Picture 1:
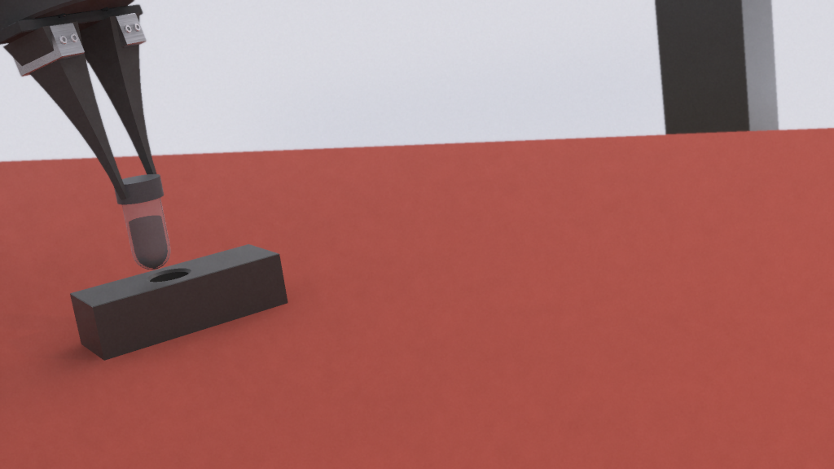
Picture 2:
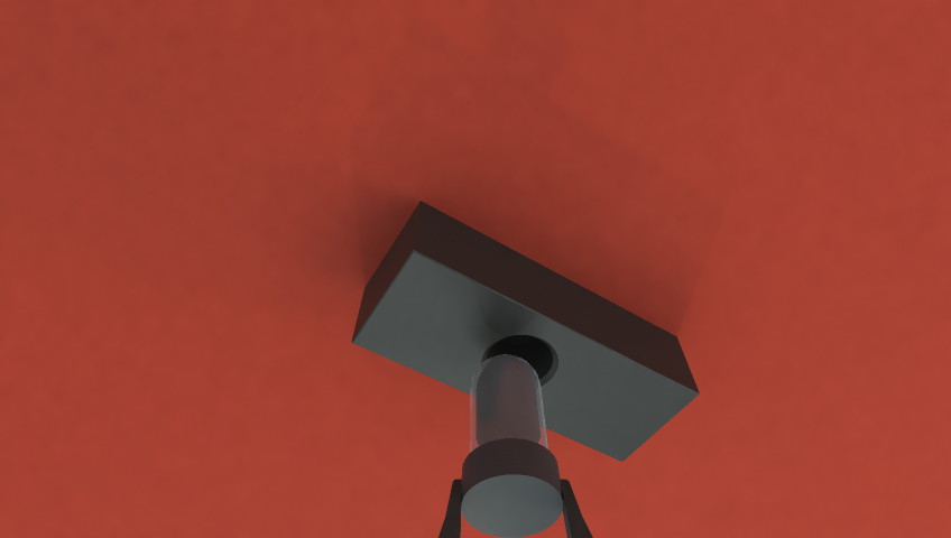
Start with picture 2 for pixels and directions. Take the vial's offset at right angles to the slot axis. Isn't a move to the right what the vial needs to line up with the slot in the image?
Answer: Yes
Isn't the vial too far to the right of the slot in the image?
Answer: No
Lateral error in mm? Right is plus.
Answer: -5.0 mm
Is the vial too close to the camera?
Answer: Yes.
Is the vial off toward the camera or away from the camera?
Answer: toward the camera
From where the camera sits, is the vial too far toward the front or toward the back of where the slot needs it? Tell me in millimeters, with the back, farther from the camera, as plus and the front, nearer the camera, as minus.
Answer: -4.8 mm
